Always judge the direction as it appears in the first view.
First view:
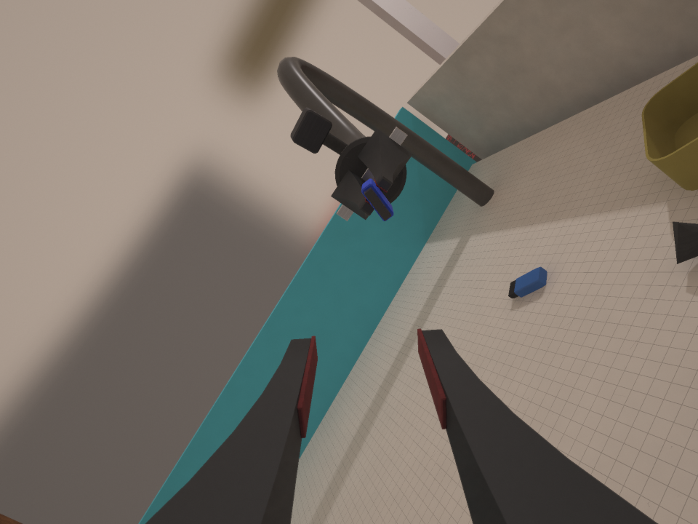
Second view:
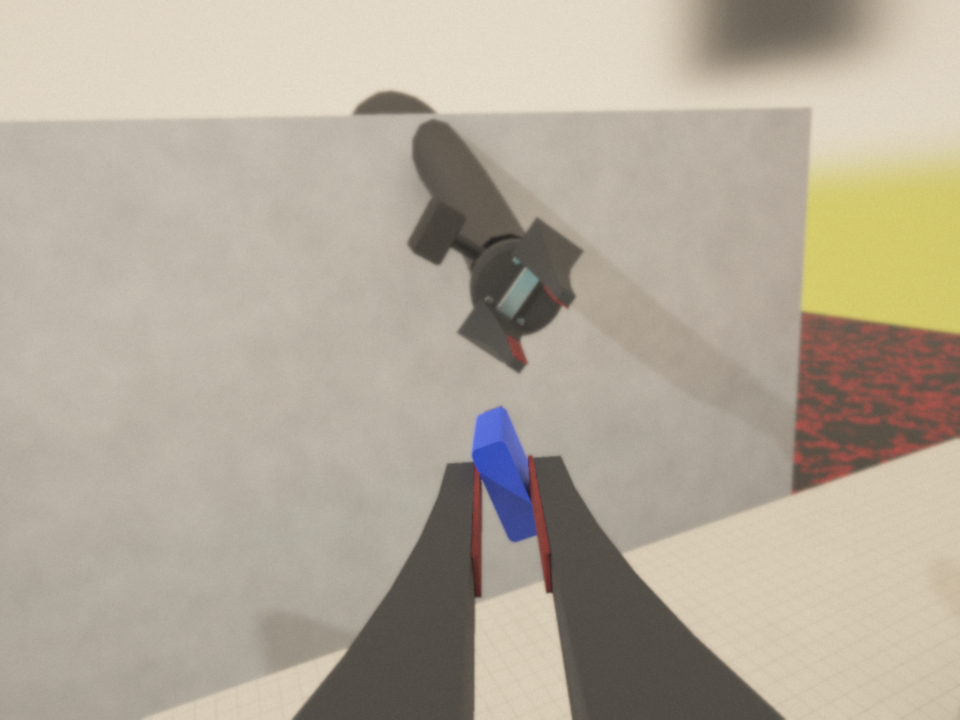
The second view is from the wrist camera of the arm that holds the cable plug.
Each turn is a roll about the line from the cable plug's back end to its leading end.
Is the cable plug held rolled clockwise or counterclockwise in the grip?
Clockwise
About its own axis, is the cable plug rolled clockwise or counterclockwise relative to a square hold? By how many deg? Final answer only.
Clockwise, 18 degrees
